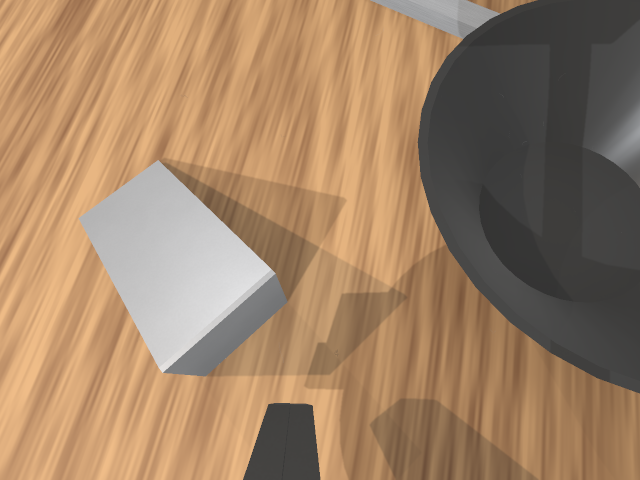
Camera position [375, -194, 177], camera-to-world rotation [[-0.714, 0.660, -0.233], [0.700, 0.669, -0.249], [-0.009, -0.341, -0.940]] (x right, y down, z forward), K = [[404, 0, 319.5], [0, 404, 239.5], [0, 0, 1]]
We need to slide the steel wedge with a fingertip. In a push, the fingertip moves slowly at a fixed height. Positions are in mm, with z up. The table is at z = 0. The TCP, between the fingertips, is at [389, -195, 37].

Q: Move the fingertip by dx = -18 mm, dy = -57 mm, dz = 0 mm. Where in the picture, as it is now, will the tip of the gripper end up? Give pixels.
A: [222, 255]

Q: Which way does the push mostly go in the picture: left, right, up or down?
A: up

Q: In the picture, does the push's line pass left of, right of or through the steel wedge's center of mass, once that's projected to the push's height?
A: Right of it

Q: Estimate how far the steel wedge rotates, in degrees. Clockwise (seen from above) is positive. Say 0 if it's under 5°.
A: -15

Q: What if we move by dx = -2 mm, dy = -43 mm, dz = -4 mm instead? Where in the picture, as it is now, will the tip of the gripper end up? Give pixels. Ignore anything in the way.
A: [214, 316]

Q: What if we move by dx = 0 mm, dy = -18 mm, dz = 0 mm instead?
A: [253, 371]

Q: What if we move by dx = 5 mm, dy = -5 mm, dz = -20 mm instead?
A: [278, 411]

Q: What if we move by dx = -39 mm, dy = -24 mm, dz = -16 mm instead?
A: [324, 289]

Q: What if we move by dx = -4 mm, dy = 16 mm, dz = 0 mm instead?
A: [336, 446]

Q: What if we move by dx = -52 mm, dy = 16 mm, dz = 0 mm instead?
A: [436, 336]
